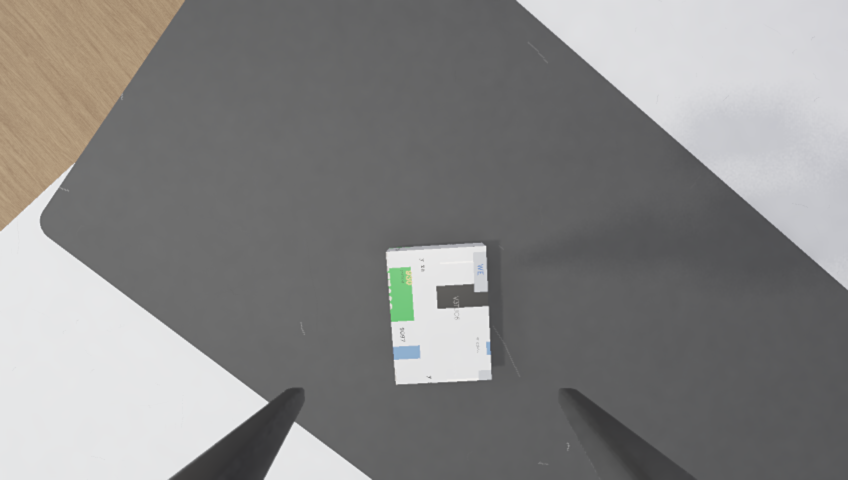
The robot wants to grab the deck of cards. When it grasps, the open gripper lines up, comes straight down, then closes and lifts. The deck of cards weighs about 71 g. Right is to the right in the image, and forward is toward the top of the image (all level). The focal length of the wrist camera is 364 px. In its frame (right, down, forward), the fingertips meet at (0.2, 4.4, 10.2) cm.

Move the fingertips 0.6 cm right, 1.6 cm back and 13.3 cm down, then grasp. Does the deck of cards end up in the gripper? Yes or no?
Yes

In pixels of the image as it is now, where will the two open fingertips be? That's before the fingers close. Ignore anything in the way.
(384, 309) and (494, 309)

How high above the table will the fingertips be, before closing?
0.8 cm

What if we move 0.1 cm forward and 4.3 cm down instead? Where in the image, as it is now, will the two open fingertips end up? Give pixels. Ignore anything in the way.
(341, 335) and (520, 335)

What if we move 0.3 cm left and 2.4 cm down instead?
(320, 358) and (526, 358)

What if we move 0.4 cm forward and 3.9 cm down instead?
(338, 332) and (523, 332)

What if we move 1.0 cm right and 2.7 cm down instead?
(358, 355) and (560, 355)
